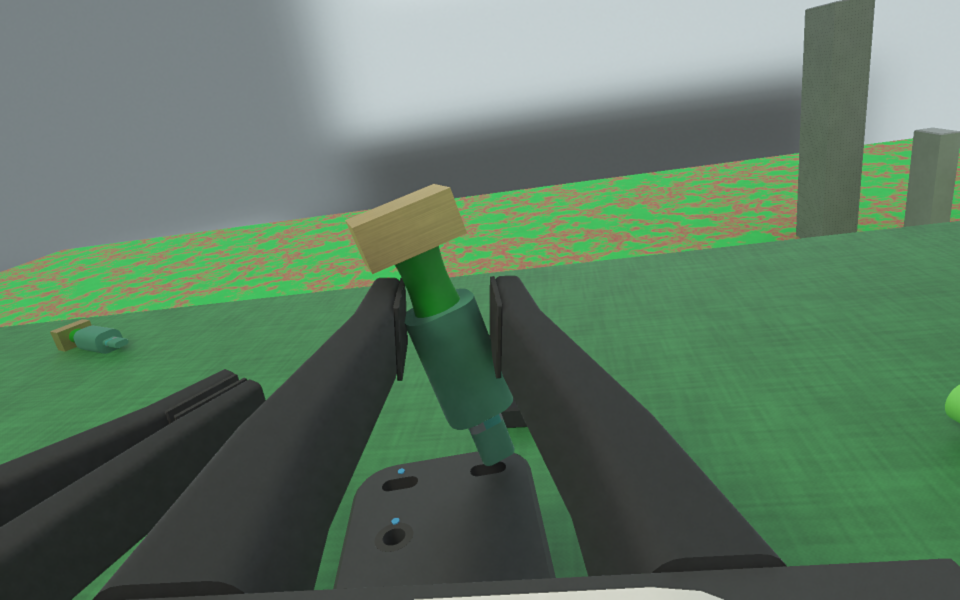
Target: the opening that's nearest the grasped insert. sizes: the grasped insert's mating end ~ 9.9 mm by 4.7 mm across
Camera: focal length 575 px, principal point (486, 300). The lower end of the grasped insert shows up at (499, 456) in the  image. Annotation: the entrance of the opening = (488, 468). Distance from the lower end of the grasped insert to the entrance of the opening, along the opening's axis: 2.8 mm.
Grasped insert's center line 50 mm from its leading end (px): (435, 301)
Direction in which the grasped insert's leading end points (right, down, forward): [0.33, 0.88, 0.34]
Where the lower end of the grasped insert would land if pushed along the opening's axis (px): (500, 464)
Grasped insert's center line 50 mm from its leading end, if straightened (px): (471, 291)
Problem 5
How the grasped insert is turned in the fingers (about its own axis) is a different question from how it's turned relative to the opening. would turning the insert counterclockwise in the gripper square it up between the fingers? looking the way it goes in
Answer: no
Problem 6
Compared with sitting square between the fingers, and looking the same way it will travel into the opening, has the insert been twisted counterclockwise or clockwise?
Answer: counterclockwise
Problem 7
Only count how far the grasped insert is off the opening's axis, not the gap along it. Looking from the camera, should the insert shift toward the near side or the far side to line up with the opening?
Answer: Near side
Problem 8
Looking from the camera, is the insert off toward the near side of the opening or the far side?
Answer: Far side
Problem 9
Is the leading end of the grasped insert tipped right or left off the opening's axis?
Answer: Right
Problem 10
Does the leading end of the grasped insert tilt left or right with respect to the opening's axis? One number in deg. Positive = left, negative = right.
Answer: -10.8
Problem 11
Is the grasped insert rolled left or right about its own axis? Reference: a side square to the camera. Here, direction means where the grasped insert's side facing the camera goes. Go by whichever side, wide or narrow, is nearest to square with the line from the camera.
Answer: Right
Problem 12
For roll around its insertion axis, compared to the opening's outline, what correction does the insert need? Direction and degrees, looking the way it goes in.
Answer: Clockwise 15.7°
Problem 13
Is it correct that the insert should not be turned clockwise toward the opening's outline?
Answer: No
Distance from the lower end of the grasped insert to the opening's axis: 3.8 mm
